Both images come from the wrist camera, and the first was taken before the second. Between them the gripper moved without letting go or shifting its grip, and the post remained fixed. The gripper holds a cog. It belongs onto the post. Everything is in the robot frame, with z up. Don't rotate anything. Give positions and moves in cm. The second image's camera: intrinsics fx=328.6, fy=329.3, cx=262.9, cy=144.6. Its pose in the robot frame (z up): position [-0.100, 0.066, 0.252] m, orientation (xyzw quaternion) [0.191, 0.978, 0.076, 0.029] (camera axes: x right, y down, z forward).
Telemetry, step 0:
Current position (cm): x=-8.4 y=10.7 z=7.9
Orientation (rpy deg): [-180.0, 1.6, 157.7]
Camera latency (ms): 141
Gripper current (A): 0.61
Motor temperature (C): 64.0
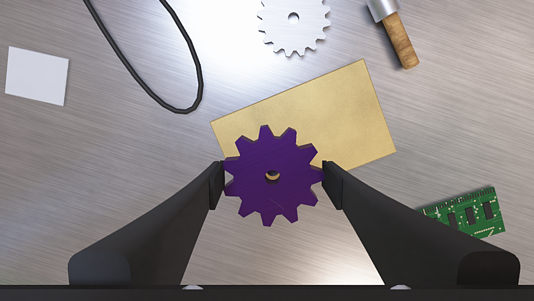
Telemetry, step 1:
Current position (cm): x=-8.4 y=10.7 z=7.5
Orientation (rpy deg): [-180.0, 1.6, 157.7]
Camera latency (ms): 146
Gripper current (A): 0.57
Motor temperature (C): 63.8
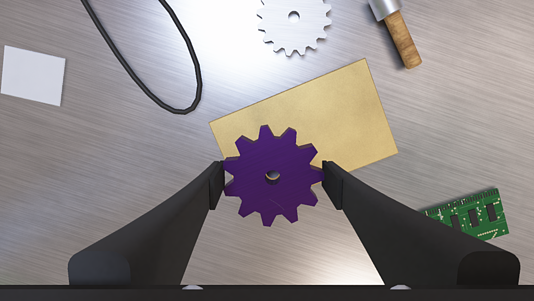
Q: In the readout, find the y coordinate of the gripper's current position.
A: 10.7 cm
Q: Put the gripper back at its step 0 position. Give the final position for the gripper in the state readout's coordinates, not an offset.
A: x=-8.4 y=10.7 z=7.9
